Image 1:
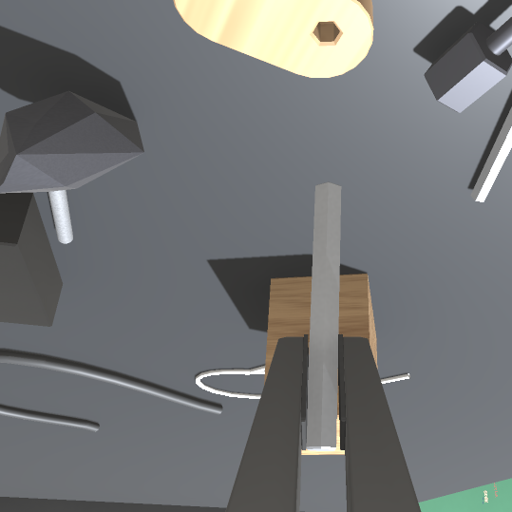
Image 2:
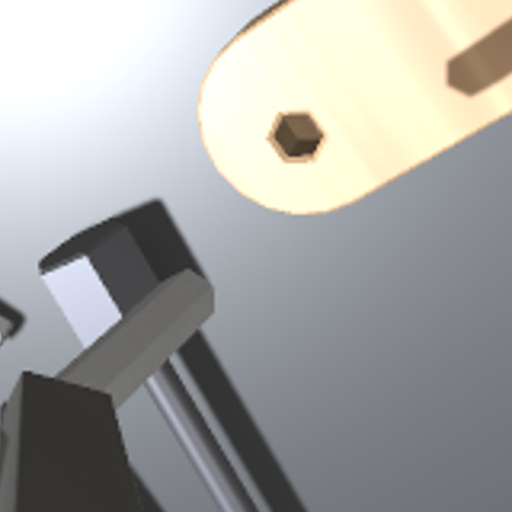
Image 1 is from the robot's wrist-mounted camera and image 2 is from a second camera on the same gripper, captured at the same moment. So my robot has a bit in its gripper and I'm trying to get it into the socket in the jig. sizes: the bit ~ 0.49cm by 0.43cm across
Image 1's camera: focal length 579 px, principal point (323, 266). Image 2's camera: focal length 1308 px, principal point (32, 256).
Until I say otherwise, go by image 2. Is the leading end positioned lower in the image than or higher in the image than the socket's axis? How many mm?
lower, 0.5 mm

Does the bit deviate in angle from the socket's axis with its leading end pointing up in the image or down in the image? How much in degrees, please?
down, 3.5 degrees

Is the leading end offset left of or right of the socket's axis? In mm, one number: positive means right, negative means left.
-0.5

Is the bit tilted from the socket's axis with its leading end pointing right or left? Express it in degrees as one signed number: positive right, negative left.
6.2

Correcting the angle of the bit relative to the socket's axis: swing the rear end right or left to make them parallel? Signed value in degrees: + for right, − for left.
6.2
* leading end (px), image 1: (328, 188)
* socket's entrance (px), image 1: (326, 33)
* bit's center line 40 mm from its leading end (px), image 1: (321, 437)
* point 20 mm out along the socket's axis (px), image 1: (325, 109)
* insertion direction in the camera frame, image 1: [0.01, -0.87, 0.48]
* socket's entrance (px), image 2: (297, 136)
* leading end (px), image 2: (191, 294)
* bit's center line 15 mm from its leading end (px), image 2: (112, 368)
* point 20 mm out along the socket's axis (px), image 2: (249, 209)
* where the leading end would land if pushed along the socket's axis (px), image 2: (292, 141)
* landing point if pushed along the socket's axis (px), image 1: (329, 34)
